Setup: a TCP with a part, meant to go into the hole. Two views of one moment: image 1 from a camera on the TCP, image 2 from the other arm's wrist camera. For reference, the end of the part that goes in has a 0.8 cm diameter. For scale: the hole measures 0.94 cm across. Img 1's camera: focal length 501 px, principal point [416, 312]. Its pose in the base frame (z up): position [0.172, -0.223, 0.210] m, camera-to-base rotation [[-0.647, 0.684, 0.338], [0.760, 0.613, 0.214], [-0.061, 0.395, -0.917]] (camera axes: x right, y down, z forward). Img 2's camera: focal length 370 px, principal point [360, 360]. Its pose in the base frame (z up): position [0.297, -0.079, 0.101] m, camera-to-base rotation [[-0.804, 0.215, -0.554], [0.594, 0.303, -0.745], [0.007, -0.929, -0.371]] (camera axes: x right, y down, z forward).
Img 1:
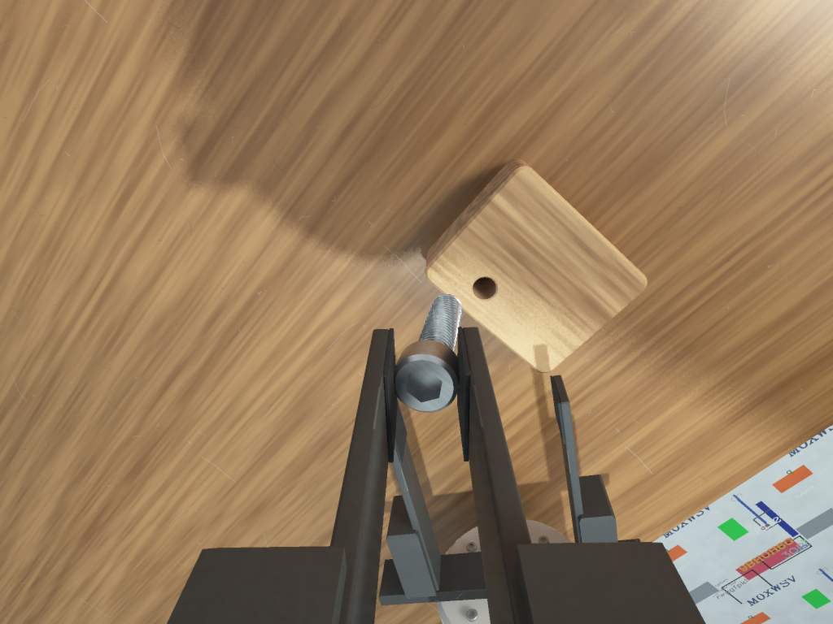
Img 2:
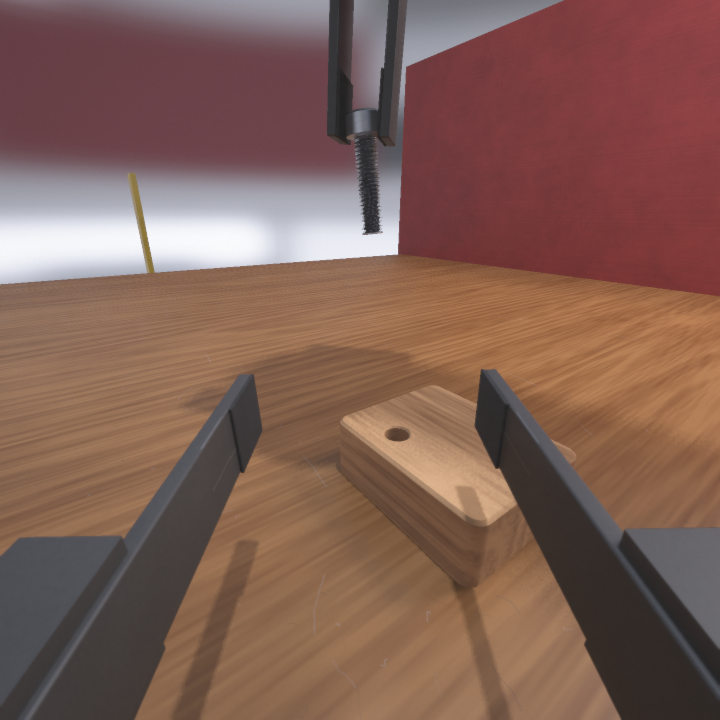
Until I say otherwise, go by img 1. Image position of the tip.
[447, 308]

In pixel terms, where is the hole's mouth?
[484, 289]

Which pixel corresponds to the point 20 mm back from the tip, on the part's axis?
[436, 343]

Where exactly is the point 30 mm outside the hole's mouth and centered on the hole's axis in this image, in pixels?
[490, 320]

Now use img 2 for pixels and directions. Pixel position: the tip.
[372, 234]

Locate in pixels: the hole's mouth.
[396, 433]

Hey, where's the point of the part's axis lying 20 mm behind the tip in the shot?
[367, 173]

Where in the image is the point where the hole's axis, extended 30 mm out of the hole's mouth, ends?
[400, 358]

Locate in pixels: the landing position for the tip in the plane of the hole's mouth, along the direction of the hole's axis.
[369, 403]

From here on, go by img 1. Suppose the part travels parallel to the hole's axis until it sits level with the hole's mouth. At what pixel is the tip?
[448, 236]

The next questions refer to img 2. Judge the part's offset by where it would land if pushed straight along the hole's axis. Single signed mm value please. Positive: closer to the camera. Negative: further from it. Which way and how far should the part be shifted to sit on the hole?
22.8

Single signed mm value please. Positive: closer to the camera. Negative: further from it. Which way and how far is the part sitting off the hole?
-22.8

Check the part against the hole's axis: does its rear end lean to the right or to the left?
Left

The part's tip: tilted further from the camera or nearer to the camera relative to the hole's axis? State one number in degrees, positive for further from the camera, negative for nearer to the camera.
-1

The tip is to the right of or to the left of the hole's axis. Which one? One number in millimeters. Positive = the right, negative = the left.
-11.4

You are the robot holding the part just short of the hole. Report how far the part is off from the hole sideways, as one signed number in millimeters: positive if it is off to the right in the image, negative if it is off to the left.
-11.4 mm
